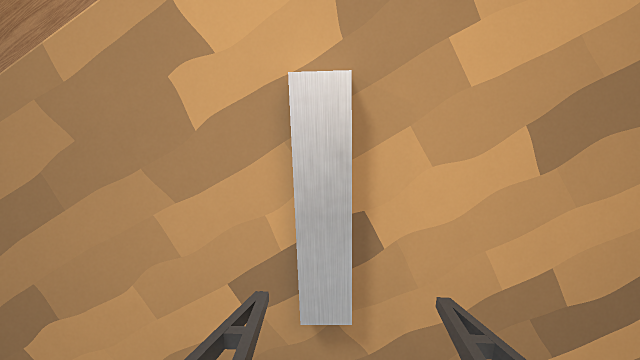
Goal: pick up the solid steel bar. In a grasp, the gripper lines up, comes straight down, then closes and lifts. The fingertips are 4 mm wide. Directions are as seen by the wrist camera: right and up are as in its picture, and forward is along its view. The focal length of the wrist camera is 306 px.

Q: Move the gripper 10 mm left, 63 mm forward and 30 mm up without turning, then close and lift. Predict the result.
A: It's held firmly, and lifts cleanly.

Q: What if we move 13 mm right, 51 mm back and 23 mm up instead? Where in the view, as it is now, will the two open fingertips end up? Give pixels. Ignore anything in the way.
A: (290, 280) and (594, 290)

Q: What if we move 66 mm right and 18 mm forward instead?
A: (428, 280) and (574, 285)

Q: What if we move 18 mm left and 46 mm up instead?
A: (221, 172) and (387, 176)

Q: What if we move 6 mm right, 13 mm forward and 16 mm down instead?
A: (288, 323) and (439, 328)
